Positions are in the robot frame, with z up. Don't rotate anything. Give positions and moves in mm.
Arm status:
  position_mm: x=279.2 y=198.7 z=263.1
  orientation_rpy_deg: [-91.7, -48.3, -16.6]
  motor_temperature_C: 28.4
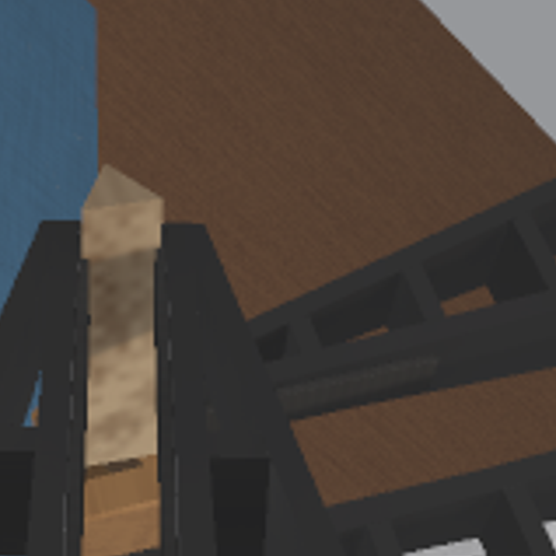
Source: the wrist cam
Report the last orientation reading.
[-91.7, -48.3, -16.6]
